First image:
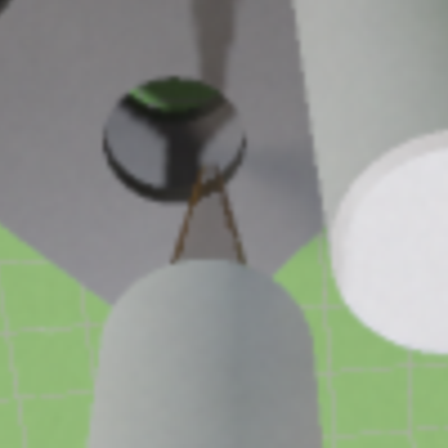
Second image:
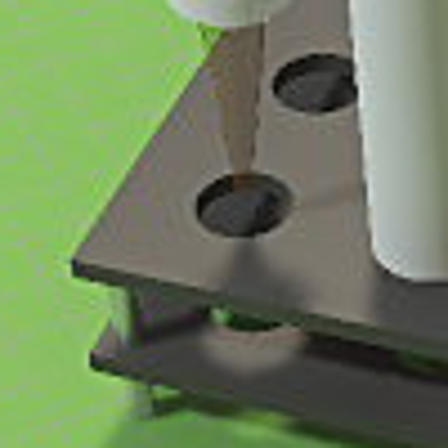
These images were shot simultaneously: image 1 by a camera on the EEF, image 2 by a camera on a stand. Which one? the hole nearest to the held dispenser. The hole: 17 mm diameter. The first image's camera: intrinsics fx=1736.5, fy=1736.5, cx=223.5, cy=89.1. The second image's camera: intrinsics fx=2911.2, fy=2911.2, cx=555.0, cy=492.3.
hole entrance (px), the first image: (174, 141)
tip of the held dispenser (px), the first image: (210, 171)
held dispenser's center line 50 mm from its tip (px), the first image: (206, 407)
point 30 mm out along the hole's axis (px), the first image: (172, 274)
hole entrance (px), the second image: (244, 204)
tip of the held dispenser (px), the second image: (244, 192)
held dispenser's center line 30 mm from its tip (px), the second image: (233, 45)
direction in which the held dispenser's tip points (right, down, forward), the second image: [-0.02, 0.71, 0.70]
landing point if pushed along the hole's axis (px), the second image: (247, 220)
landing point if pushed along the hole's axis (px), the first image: (209, 147)
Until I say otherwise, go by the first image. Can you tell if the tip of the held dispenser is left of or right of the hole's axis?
right
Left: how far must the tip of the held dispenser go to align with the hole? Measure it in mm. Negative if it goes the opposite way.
+4
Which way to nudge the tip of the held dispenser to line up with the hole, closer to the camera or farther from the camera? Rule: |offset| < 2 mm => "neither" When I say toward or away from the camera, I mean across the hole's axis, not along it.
neither
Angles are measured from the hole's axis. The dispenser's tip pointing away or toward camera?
away
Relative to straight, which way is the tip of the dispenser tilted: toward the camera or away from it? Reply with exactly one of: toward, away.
away
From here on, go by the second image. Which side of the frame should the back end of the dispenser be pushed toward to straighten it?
Left
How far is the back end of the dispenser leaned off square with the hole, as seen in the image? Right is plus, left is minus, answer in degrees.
3°
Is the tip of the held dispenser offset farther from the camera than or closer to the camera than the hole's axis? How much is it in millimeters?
closer, 4 mm
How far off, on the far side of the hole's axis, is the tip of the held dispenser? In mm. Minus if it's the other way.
-4
